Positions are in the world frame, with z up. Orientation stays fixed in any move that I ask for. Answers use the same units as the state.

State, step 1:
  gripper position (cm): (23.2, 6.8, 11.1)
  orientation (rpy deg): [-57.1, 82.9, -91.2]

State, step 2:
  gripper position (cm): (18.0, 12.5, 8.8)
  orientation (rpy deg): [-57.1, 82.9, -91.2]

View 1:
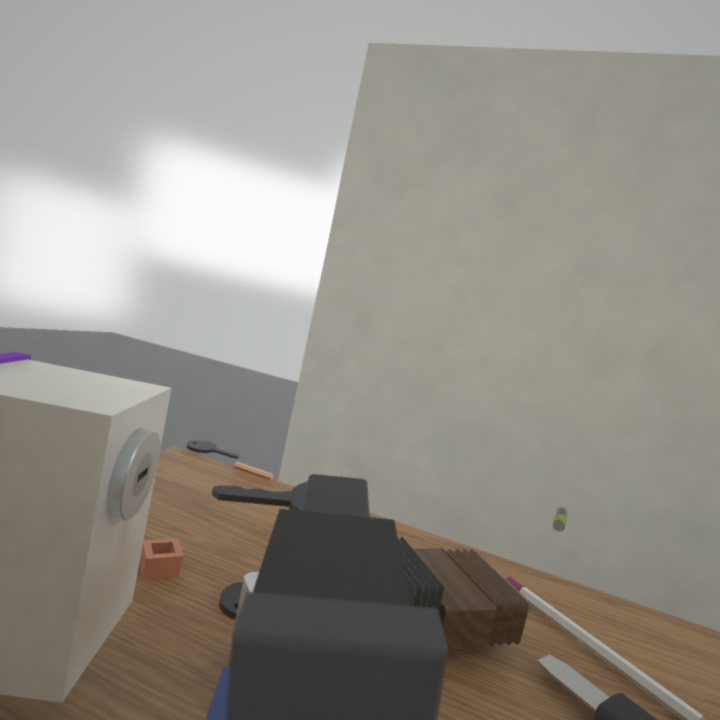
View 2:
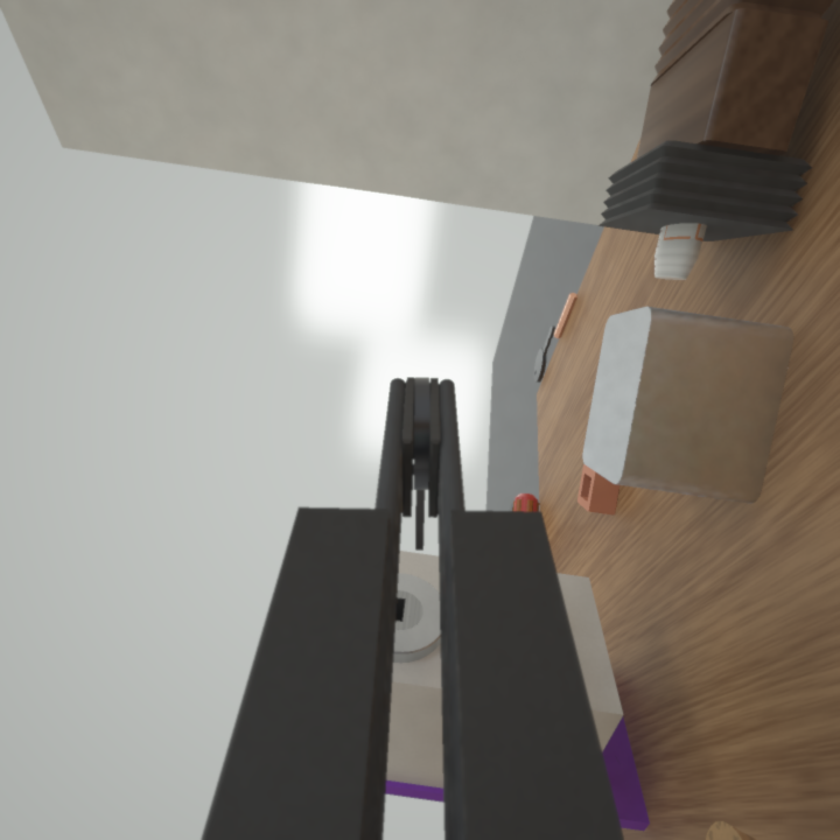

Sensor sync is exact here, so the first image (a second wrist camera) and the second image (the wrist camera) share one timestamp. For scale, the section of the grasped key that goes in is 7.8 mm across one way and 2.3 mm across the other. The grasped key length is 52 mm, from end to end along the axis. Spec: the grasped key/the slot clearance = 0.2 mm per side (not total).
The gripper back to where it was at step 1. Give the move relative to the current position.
(5.2, -5.7, 2.3)
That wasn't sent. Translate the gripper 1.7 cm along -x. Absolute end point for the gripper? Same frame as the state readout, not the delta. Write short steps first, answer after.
Now at (18.0, 12.5, 8.8)
Move by (-1.7, 0.0, 0.0)
x: 18.0 - 1.7 = 16.3
y: 12.5 + 0.0 = 12.5
z: 8.8 + 0.0 = 8.8
=> (16.3, 12.5, 8.8)
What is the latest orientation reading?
[-57.1, 82.9, -91.2]
